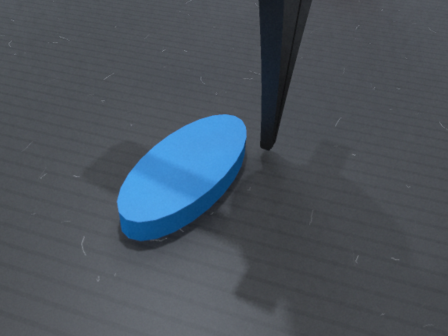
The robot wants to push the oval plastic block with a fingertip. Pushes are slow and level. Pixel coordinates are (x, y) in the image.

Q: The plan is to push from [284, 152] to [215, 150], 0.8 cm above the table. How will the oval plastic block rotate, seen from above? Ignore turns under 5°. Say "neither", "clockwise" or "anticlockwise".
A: anticlockwise
